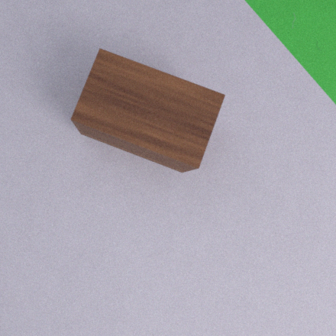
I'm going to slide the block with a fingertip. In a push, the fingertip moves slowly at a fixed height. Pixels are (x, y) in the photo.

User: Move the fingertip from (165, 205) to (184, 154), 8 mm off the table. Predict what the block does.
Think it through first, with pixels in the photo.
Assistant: In the photo, it goes mostly up.
The center of mass is at (145, 116). Projected to the push's height, it's at (143, 121).
The push's line passes right of the center of mass.
Pushing up, right of the center of mass, turns it counterclockwise.
Answer: It slides, and turns counterclockwise by about 25° (seen from above).
